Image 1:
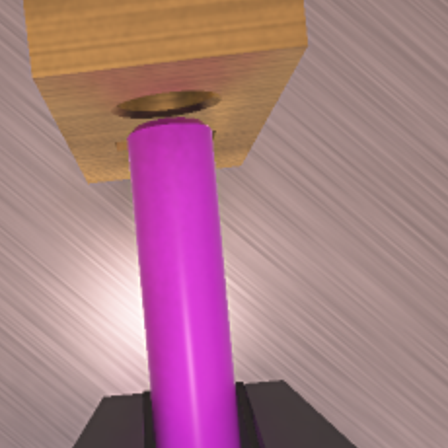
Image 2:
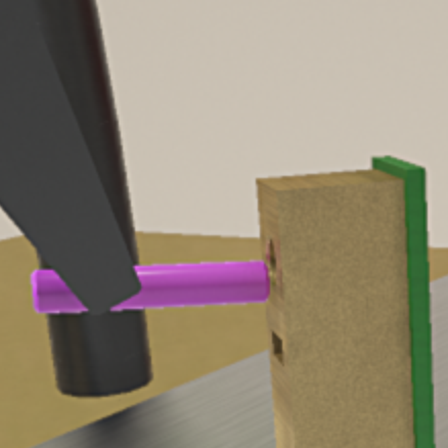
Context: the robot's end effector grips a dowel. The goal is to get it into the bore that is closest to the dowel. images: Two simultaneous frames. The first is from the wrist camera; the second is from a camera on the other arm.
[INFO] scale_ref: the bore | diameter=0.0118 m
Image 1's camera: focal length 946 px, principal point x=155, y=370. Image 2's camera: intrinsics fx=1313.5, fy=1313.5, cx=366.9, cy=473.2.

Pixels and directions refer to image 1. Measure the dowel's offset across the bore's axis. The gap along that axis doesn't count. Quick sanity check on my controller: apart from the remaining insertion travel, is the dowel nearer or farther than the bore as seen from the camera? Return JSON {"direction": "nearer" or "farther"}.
{"direction": "farther"}

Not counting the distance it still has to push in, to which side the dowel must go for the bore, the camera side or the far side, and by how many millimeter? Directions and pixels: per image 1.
To the camera side, 5.3 mm.

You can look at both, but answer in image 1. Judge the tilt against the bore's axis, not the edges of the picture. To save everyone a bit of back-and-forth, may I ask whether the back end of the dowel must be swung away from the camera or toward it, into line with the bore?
Away

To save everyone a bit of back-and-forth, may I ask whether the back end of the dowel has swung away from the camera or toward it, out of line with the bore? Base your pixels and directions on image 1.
Toward
